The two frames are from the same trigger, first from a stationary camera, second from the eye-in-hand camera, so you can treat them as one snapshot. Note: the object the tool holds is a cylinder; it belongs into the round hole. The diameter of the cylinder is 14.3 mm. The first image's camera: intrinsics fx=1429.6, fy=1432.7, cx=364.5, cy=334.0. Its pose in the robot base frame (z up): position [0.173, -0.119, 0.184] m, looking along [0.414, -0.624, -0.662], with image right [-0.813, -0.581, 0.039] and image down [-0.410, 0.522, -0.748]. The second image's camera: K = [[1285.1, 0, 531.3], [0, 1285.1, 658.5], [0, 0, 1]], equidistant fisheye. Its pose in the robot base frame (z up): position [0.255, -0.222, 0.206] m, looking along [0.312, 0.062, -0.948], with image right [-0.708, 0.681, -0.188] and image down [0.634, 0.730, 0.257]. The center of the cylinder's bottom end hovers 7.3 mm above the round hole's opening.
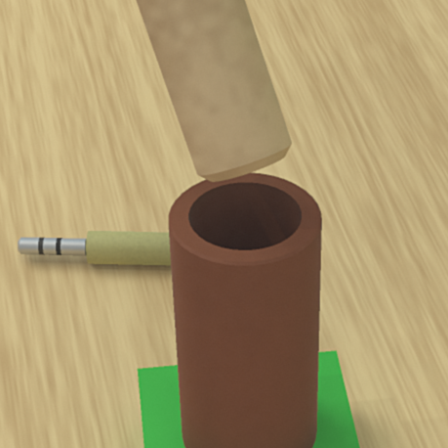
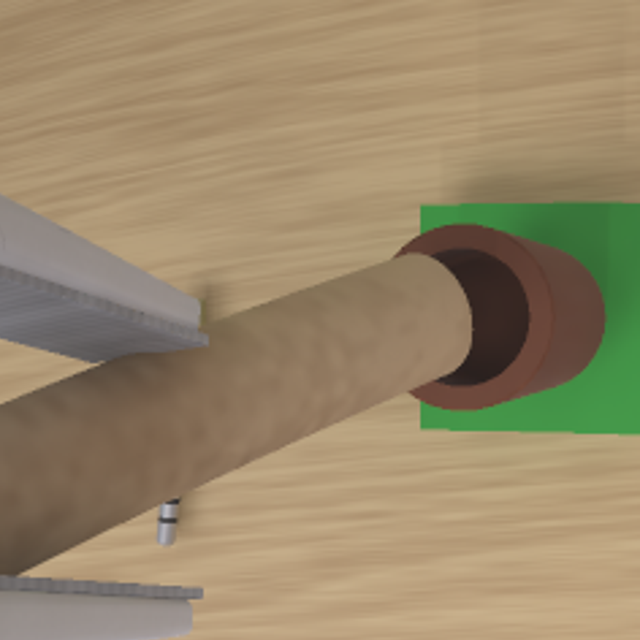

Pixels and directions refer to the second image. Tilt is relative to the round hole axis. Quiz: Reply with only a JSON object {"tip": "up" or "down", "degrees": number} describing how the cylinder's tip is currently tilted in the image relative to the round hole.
{"tip": "up", "degrees": 15}
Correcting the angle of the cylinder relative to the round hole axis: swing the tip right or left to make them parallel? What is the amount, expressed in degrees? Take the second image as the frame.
28° left
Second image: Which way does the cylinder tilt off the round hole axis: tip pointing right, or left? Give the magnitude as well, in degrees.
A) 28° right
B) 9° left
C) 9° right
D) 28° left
A
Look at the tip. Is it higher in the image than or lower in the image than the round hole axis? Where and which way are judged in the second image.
Higher
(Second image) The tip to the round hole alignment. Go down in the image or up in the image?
Down
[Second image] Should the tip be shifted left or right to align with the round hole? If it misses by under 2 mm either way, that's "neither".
neither
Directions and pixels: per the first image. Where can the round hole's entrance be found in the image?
(245, 215)
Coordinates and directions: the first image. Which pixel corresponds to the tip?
(247, 168)
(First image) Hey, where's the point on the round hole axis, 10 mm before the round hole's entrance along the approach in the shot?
(244, 158)
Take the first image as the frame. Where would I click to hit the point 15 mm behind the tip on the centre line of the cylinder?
(213, 66)
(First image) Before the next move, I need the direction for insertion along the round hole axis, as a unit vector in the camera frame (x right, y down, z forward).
[-0.04, 0.75, 0.66]
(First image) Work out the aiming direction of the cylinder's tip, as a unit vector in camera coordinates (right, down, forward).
[0.30, 0.92, 0.26]
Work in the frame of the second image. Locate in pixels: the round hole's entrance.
(460, 317)
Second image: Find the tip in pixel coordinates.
(432, 311)
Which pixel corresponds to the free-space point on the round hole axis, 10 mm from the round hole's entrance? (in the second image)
(438, 317)
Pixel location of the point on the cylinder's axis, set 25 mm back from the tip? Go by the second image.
(264, 378)
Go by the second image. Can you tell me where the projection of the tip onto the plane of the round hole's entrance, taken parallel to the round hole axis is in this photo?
(449, 311)
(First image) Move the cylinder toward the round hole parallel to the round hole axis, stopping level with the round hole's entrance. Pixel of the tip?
(248, 209)
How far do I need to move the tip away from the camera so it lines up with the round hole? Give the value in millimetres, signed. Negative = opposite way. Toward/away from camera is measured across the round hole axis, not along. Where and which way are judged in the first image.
-1.5
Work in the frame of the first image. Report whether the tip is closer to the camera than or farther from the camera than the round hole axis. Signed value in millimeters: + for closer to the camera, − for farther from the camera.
-1.5
